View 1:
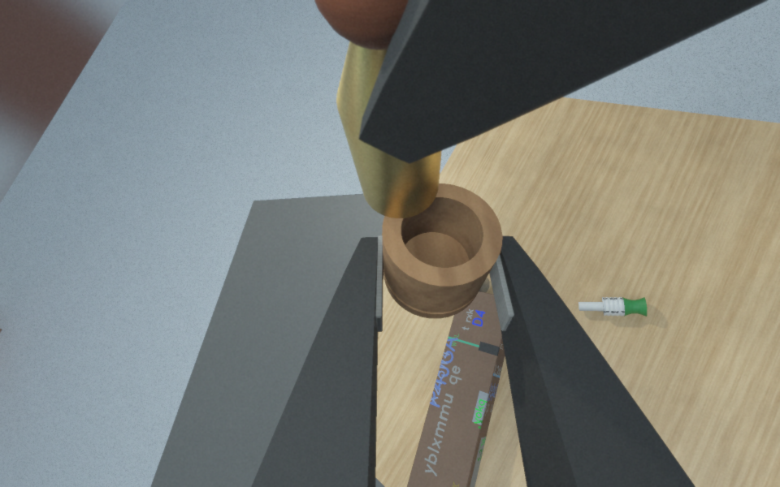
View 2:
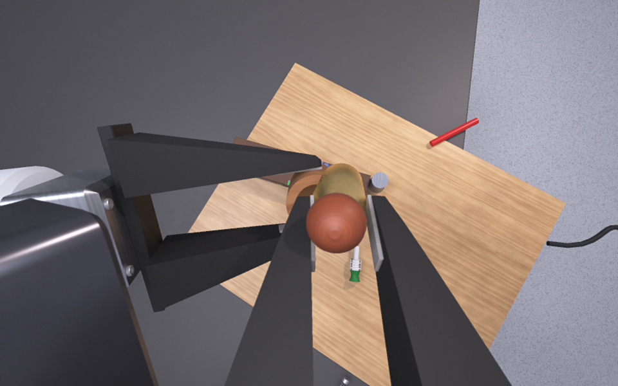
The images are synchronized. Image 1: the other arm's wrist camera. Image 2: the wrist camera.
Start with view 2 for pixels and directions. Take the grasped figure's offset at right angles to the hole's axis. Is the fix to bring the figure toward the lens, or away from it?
Away from the lens, 9.2 mm.

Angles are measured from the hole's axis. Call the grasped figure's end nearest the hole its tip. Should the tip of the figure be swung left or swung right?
It should be swung left.

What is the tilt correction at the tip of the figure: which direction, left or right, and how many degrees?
Left, 7°

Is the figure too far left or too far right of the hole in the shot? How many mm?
Right, 14.8 mm

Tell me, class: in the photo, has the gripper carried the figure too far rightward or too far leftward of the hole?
It has carried it too far rightward.

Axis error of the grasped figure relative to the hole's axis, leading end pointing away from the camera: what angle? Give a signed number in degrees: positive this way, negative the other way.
+6

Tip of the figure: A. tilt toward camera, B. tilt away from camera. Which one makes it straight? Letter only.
A
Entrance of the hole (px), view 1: (442, 230)
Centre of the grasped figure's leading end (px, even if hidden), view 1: (400, 184)
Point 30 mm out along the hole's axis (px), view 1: (460, 152)
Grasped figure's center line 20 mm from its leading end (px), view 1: (395, 140)
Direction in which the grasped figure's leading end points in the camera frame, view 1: [0.07, 0.37, 0.93]
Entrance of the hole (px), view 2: (316, 204)
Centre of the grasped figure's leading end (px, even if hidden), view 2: (341, 183)
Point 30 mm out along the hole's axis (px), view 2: (318, 228)
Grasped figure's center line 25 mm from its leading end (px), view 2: (339, 196)
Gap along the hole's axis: 3.0 mm
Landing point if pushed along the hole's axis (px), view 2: (340, 182)
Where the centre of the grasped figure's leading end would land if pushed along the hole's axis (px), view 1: (400, 191)

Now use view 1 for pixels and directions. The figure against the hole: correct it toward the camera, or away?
toward the camera

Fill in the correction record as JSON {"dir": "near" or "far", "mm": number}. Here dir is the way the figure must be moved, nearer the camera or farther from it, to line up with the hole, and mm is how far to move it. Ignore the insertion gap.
{"dir": "near", "mm": 11.6}
